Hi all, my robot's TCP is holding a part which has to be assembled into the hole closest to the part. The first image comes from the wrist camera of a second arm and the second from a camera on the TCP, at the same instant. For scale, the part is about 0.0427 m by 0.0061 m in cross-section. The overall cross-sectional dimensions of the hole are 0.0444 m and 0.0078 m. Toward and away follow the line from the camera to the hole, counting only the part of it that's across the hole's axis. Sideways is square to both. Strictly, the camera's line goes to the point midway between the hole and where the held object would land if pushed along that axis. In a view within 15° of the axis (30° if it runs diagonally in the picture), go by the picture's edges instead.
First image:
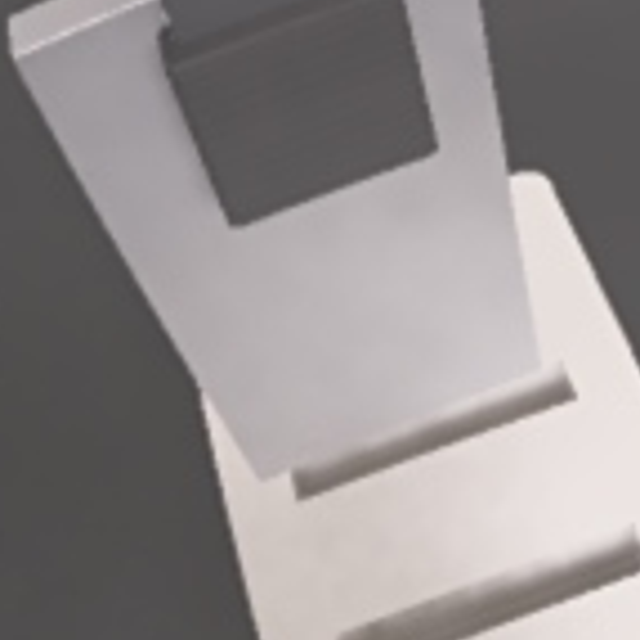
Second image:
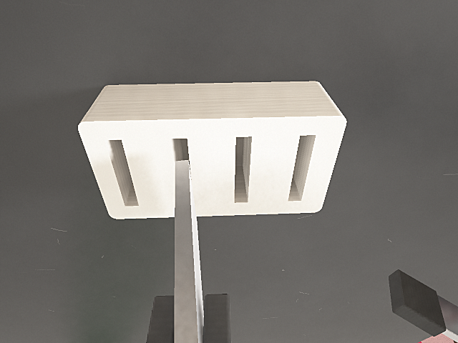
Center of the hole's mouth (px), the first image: [430, 429]
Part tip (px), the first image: [394, 409]
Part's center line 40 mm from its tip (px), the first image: [329, 235]
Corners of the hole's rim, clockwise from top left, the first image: [286, 461], [562, 360], [579, 399], [297, 502]
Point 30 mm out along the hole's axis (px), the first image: [387, 301]
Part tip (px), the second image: [187, 193]
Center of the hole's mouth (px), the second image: [183, 174]
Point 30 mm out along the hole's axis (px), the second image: [178, 218]
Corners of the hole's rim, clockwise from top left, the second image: [170, 138], [187, 138], [193, 204], [179, 204]
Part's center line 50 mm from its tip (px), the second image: [190, 288]
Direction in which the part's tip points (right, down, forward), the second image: [-0.13, -0.62, 0.77]
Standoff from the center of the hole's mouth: 11 mm
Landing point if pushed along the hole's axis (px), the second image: [188, 179]
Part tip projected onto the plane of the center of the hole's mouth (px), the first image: [410, 450]
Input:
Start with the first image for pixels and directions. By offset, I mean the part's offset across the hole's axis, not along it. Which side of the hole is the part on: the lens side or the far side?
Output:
the lens side
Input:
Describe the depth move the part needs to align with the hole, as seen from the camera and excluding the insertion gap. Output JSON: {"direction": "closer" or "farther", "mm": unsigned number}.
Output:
{"direction": "farther", "mm": 2}
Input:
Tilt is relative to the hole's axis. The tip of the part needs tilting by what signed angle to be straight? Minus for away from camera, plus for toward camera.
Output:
+5°
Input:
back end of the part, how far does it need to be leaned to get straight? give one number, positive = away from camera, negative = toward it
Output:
+5°
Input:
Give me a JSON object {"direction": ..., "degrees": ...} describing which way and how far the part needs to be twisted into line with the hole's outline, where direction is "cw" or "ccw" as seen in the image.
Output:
{"direction": "cw", "degrees": 2}
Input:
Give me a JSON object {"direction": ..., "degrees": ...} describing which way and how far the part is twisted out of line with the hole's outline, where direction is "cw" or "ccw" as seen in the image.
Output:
{"direction": "ccw", "degrees": 2}
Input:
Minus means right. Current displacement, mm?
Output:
4 mm
